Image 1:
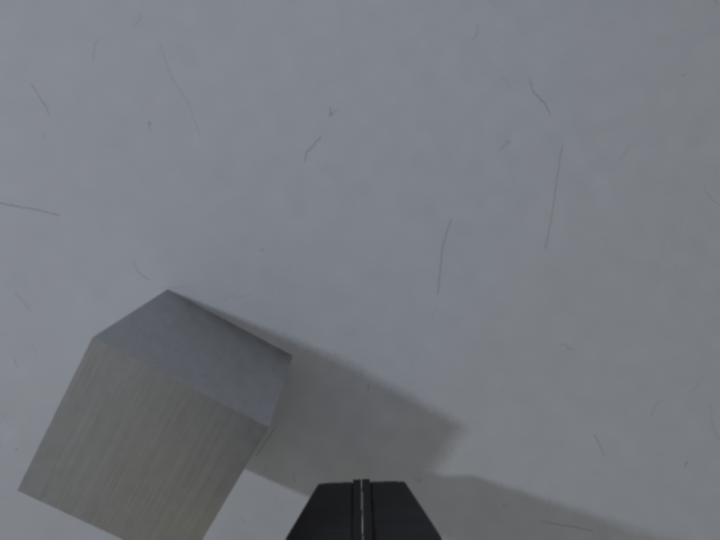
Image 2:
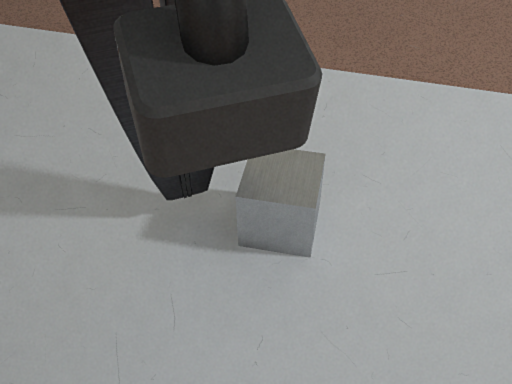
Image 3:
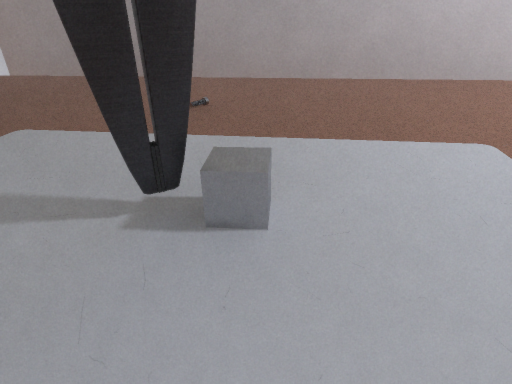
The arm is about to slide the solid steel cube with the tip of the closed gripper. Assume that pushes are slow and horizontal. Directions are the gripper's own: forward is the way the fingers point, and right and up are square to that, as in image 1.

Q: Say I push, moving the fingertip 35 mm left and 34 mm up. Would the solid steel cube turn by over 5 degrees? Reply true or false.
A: true

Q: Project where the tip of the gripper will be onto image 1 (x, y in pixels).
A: [192, 359]

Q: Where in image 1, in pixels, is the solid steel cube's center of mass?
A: [175, 412]

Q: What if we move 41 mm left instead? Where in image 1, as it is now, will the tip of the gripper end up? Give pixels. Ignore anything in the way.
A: [178, 501]
